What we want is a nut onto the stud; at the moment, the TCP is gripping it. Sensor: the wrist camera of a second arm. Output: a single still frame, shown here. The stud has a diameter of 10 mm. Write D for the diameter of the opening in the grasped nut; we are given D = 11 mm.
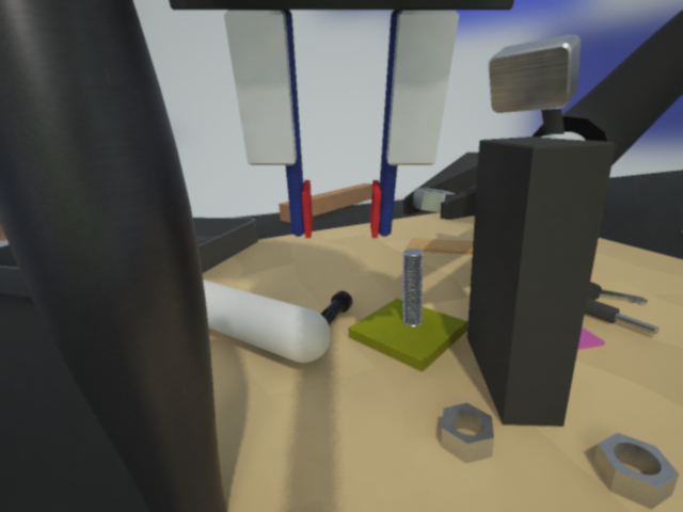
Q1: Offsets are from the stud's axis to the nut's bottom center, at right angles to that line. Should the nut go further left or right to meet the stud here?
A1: left
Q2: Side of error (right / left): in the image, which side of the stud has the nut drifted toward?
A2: Right
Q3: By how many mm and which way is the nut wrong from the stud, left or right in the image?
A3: 8.5 mm right
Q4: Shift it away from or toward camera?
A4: Toward
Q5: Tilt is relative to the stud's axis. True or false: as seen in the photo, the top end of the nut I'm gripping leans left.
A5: False
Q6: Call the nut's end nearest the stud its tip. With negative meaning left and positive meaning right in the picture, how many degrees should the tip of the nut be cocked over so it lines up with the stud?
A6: 9.7°
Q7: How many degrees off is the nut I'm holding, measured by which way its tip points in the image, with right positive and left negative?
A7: -9.7°
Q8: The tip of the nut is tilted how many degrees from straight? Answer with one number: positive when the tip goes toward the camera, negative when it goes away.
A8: +4.1°
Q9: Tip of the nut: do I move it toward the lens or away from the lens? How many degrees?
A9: Away from the lens, 4.1°
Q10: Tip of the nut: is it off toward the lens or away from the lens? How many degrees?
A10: Toward the lens, 4.1°
